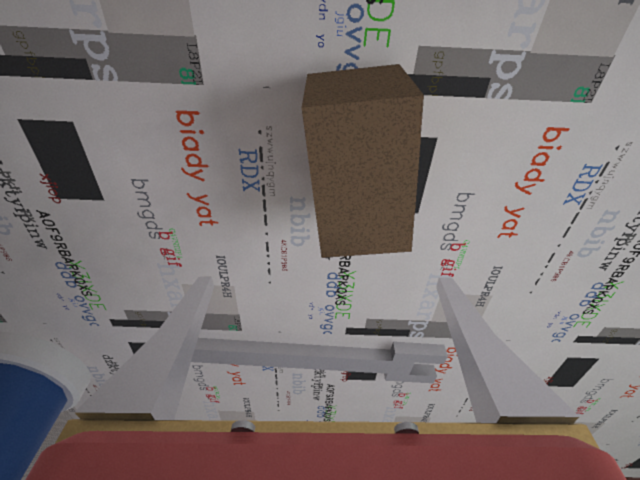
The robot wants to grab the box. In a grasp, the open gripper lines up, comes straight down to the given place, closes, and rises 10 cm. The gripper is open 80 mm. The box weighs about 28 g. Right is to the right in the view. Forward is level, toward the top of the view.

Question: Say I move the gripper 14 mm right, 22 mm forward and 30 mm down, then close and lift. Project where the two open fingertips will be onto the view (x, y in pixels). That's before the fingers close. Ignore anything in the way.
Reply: (258, 186) and (465, 186)

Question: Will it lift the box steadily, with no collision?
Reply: Yes
